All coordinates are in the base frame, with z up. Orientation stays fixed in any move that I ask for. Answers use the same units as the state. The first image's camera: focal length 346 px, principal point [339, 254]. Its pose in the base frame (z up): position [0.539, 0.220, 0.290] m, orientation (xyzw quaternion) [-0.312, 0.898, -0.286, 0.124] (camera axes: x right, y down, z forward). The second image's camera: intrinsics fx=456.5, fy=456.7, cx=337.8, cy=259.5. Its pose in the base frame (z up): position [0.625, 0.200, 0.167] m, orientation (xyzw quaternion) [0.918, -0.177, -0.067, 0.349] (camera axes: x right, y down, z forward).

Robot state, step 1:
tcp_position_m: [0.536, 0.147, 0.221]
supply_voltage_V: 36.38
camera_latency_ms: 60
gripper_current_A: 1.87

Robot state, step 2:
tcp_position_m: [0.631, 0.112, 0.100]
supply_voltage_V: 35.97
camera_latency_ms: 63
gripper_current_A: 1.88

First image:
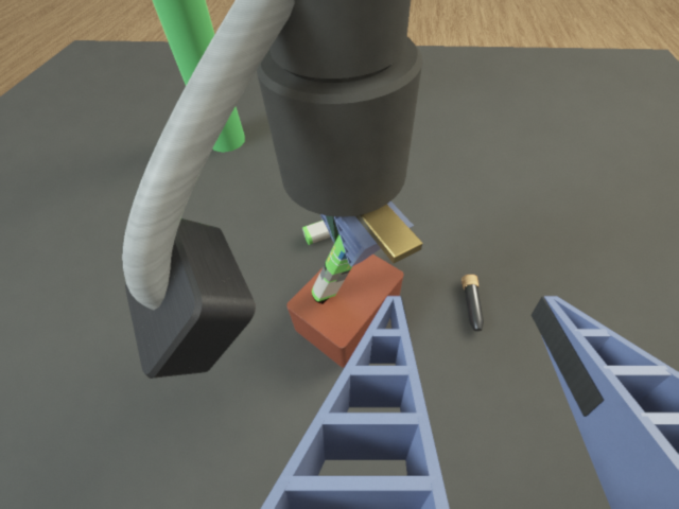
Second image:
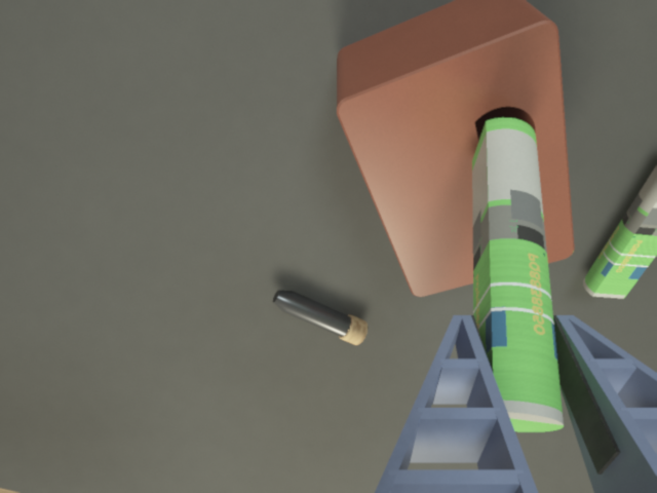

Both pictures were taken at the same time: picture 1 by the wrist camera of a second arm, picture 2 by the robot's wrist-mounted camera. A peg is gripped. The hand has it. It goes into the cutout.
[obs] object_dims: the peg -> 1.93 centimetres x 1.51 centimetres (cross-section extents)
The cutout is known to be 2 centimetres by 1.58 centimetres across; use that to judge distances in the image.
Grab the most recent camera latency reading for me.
63 ms
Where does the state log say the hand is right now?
[0.631, 0.112, 0.100]
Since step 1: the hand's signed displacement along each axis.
[0.095, -0.035, -0.121]
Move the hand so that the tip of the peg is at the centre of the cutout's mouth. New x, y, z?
[0.632, 0.110, 0.095]
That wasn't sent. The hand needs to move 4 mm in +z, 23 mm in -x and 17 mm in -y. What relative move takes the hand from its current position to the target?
[-0.023, -0.017, 0.004]
